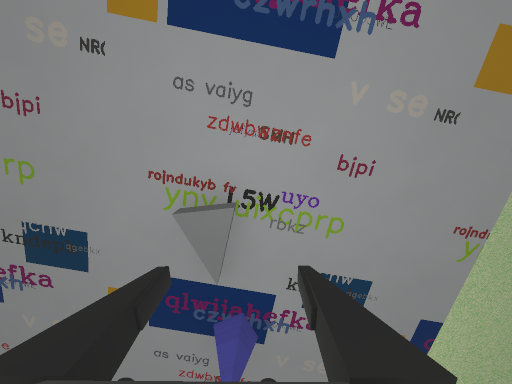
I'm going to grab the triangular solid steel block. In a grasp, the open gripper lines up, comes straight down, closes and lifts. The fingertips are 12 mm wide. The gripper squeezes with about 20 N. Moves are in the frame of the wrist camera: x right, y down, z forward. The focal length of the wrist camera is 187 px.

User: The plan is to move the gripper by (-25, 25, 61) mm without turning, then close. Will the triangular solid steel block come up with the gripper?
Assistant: Yes.
